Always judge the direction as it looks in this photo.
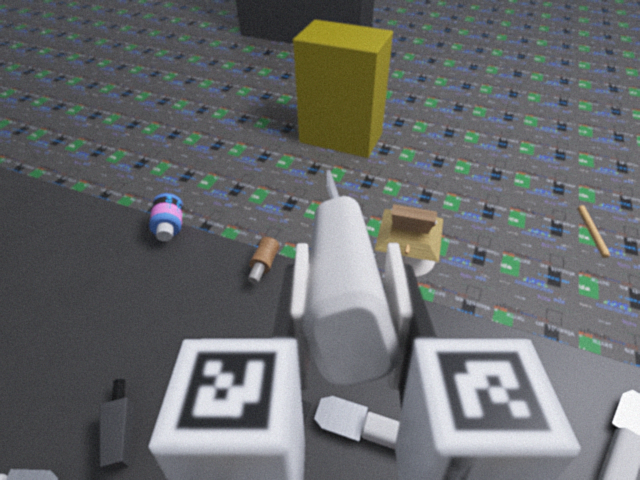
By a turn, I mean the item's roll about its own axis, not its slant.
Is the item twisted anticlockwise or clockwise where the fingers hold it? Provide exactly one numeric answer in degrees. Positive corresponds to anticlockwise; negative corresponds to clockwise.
18
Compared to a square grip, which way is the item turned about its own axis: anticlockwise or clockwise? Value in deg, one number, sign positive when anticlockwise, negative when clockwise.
18
